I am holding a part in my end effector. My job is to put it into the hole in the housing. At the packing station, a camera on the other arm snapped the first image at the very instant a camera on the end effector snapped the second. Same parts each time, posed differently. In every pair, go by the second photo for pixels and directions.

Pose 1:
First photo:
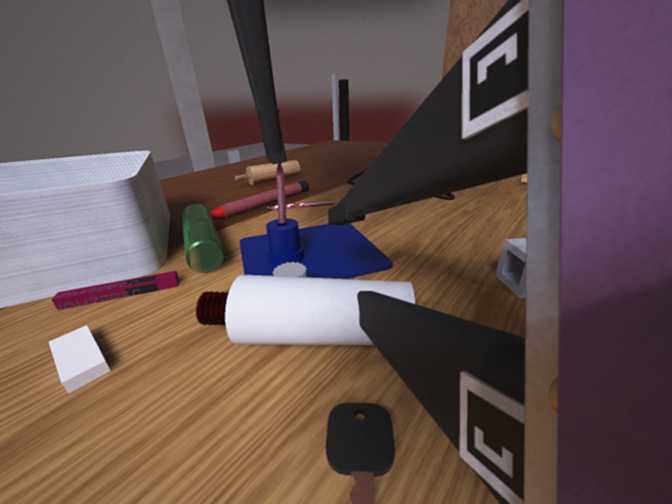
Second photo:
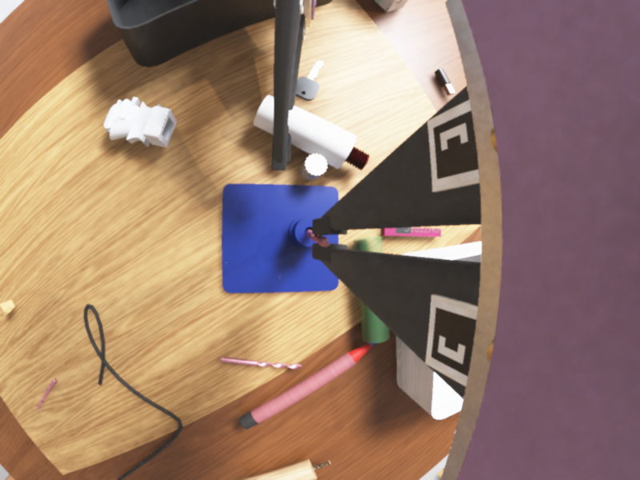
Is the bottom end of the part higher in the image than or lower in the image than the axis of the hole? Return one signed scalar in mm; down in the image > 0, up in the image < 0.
1.1
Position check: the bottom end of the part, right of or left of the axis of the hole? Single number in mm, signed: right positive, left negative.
-0.7
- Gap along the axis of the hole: 0.4 mm

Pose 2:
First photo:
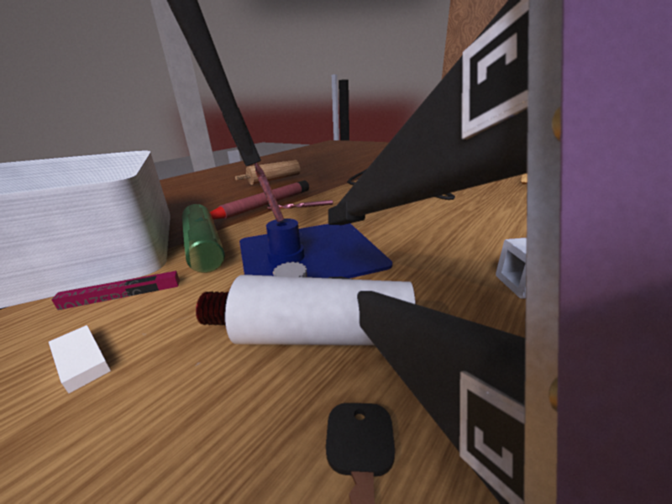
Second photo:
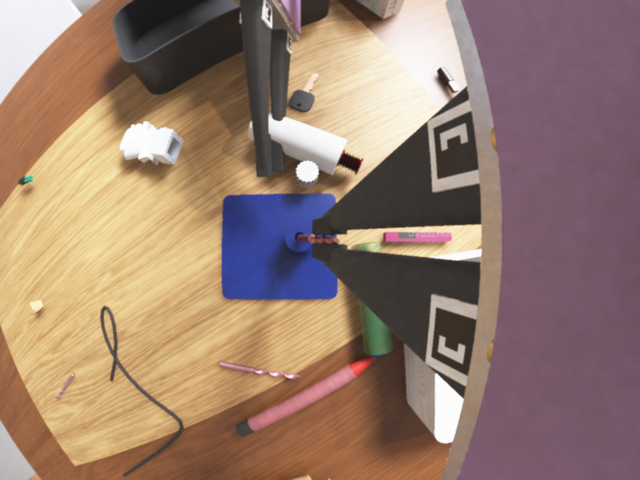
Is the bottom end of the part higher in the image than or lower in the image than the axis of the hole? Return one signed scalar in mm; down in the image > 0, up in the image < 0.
1.2
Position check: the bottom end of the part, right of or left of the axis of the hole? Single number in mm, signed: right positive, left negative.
0.5
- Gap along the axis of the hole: 2.1 mm

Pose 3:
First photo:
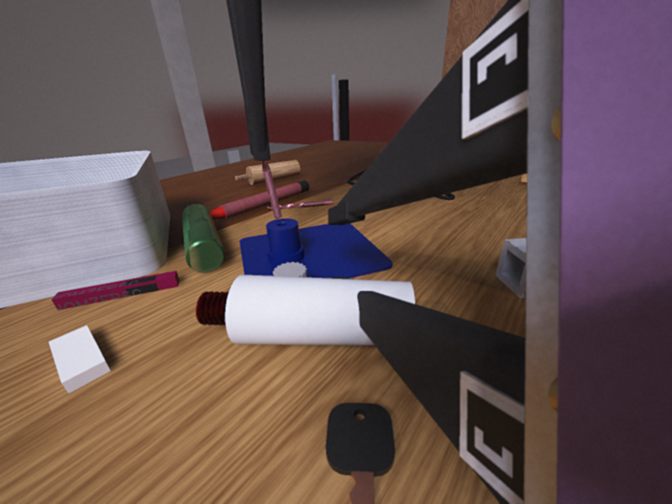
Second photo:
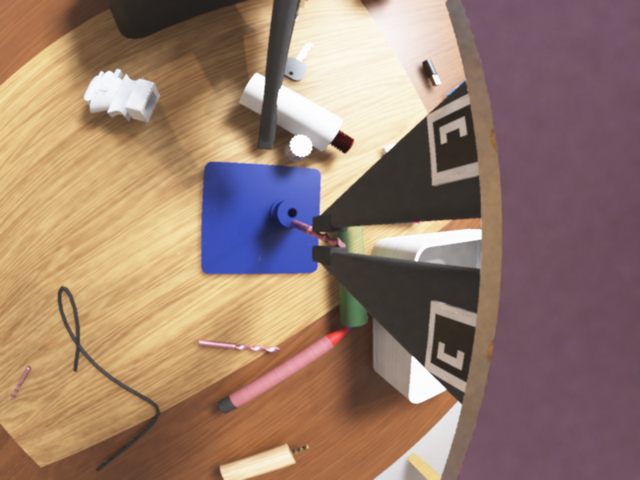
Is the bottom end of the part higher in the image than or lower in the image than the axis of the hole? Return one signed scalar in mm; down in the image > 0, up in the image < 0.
7.3
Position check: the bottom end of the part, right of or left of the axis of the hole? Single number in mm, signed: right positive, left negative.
0.6
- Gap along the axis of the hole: 2.3 mm

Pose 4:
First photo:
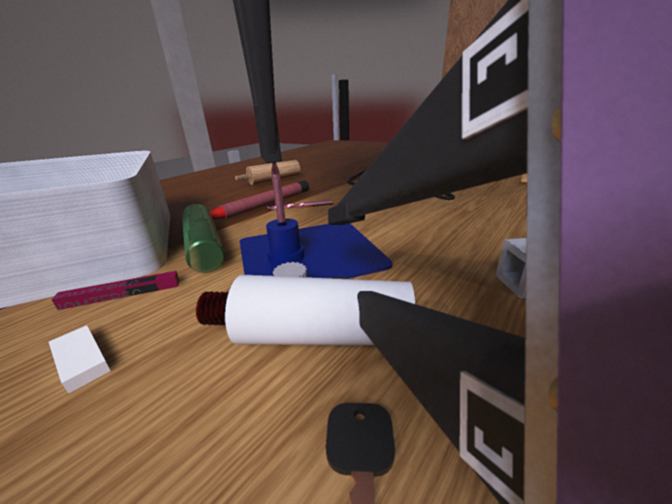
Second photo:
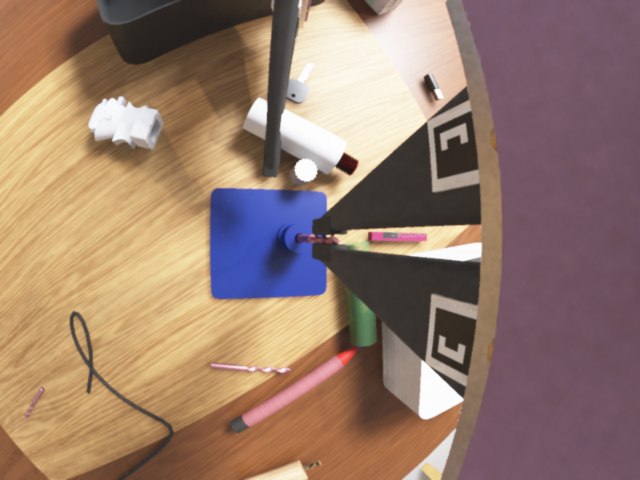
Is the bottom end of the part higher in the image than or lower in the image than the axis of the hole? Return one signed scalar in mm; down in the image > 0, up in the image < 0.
0.0
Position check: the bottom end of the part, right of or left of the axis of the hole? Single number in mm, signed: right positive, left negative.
0.0
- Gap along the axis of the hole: 1.9 mm
